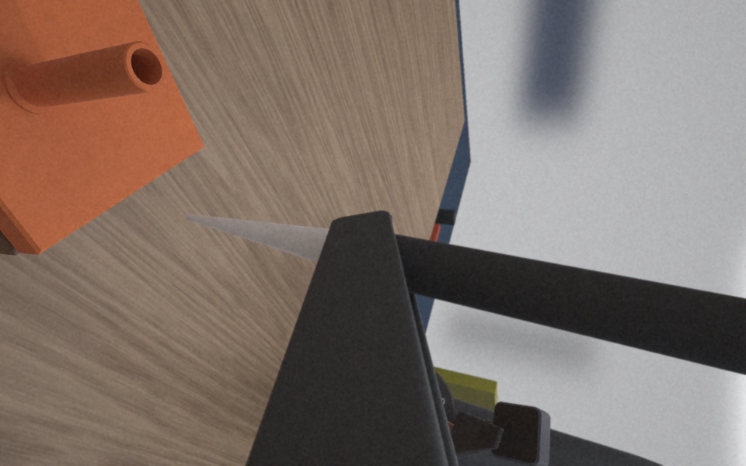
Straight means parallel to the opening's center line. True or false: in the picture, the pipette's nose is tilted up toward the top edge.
True
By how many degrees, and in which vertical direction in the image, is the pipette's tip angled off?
7° up
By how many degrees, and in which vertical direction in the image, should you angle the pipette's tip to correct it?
7° down
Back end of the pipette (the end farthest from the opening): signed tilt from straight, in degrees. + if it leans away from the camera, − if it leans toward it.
-3°
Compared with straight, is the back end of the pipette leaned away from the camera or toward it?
Toward the camera
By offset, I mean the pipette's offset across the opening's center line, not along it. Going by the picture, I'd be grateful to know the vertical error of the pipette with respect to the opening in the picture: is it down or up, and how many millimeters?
Down, 36.0 mm
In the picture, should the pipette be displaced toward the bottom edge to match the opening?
No
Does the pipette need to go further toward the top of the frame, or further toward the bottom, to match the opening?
Further toward the top
